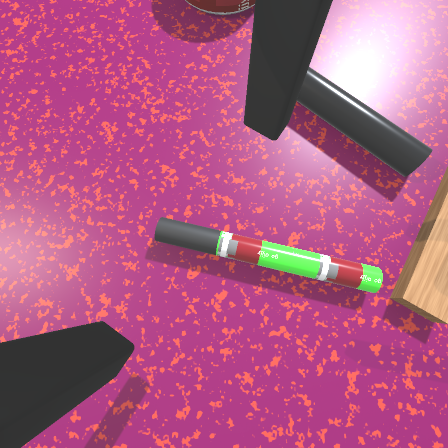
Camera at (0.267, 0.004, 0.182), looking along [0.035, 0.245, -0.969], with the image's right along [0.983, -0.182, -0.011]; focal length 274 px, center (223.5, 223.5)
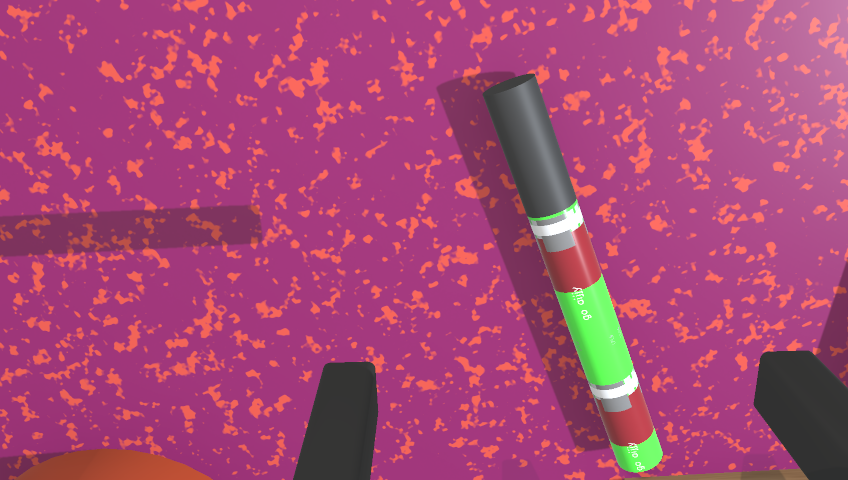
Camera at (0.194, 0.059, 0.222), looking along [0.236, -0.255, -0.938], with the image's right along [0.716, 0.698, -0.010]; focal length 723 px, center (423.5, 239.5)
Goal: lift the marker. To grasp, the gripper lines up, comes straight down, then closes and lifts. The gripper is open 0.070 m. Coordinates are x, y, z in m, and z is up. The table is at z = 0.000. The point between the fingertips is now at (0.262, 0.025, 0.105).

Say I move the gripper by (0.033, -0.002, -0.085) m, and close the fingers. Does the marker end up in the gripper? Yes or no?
No

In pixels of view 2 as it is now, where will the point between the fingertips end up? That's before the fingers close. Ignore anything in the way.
(583, 305)

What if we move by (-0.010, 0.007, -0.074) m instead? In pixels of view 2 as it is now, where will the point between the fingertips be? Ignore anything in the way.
(514, 203)

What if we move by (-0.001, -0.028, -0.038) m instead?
(448, 368)

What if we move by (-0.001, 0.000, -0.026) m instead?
(542, 317)
